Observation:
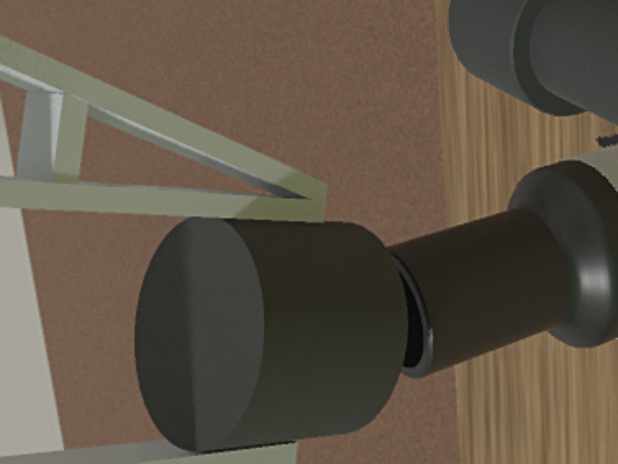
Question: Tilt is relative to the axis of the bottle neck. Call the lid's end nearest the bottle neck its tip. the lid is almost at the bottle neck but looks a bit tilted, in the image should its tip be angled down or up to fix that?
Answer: its tip should be angled up.

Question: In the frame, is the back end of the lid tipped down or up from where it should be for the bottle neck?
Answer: up

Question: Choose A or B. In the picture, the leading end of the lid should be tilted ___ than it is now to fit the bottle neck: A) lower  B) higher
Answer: B

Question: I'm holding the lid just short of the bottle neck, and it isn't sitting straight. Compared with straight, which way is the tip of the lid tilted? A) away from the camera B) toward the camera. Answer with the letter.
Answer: A
